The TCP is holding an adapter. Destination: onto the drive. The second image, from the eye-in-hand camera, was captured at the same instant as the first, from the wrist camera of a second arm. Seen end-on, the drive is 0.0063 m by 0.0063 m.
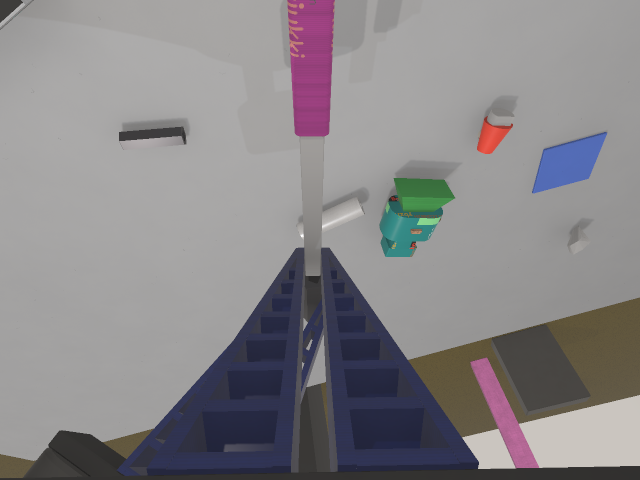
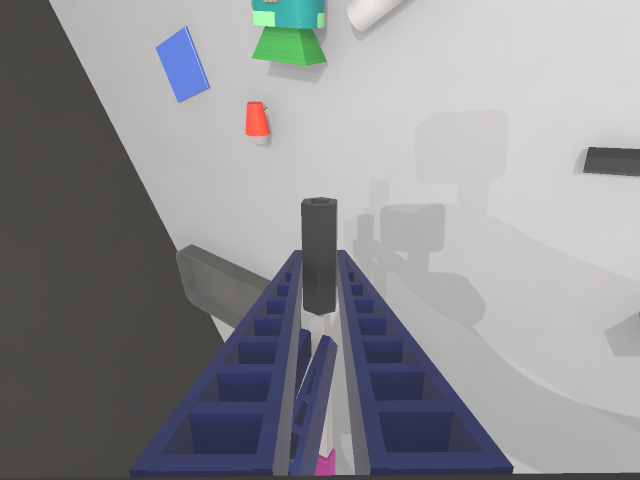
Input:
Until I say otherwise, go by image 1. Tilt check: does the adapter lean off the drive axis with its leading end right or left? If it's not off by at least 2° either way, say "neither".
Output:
neither

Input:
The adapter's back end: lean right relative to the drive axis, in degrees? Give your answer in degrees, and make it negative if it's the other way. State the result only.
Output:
0

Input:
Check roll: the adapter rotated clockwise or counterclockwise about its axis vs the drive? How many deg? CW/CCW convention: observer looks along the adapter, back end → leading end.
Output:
22° counterclockwise

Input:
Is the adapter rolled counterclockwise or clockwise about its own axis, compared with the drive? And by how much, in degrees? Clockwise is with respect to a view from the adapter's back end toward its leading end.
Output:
22° counterclockwise

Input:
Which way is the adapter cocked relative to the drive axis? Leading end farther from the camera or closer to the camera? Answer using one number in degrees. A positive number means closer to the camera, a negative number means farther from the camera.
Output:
+2

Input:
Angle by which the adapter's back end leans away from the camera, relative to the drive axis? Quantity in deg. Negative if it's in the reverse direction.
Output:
+2

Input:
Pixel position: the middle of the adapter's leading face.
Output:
[312, 274]

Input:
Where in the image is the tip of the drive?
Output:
[312, 270]

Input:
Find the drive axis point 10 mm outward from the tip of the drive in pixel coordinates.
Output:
[313, 281]

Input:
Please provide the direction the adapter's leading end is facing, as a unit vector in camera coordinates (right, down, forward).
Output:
[0.02, -0.52, -0.85]

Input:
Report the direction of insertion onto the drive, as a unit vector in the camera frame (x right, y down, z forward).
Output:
[0.01, -0.55, -0.83]

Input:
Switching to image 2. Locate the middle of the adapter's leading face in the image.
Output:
[320, 306]

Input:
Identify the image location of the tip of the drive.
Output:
[320, 314]

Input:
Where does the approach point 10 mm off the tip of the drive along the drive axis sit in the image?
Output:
[319, 292]

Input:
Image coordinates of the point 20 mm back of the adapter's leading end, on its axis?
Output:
[320, 260]

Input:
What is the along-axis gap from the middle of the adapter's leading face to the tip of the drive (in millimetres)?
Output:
3.5

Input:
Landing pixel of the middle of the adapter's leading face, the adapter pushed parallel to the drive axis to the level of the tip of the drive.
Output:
[320, 314]

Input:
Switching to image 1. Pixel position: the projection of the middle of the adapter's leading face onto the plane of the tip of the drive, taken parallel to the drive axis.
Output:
[312, 270]
